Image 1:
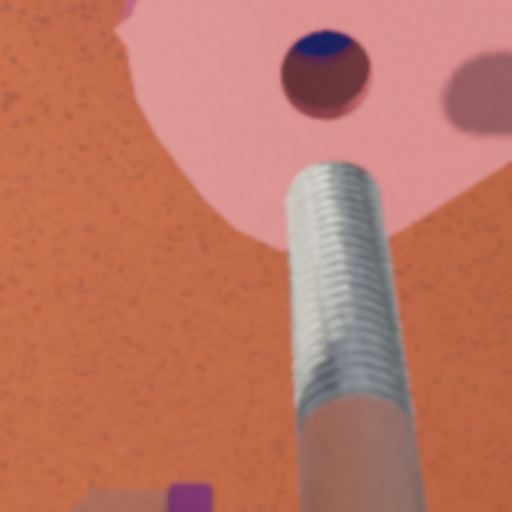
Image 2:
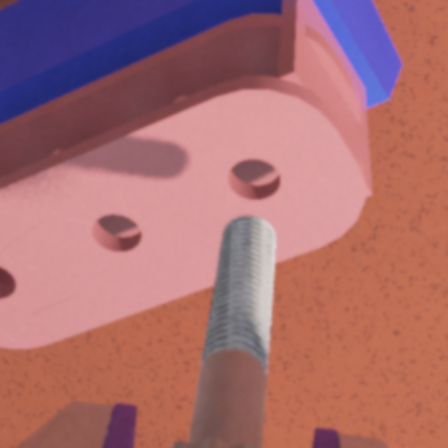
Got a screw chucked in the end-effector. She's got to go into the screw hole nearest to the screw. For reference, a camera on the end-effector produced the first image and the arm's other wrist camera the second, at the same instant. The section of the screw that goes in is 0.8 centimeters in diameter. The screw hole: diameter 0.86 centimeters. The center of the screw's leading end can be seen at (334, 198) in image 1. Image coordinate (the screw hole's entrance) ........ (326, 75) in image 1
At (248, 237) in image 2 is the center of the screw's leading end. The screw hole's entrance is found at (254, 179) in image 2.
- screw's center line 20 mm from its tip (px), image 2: (238, 324)
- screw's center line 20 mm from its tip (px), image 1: (348, 350)
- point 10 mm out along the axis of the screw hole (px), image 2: (250, 222)
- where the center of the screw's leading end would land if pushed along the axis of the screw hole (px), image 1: (327, 128)
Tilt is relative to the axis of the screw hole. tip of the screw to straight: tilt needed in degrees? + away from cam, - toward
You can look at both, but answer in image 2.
-12°
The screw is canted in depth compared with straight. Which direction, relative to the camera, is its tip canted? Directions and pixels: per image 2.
Away from the camera
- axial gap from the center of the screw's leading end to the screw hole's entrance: 18.7 mm
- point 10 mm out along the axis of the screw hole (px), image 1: (329, 107)
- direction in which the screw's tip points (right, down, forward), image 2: [0.09, -0.30, 0.95]
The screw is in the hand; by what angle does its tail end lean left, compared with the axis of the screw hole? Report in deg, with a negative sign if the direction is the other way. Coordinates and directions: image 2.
1
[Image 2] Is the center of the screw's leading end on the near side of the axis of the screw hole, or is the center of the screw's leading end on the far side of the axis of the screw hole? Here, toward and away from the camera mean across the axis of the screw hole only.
near side
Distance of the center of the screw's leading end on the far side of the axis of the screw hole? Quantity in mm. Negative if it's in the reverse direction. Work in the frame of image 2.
-5.1
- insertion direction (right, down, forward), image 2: [0.09, -0.49, 0.87]
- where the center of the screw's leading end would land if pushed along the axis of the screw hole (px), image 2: (256, 154)
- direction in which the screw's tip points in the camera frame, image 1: [-0.03, -0.59, 0.81]
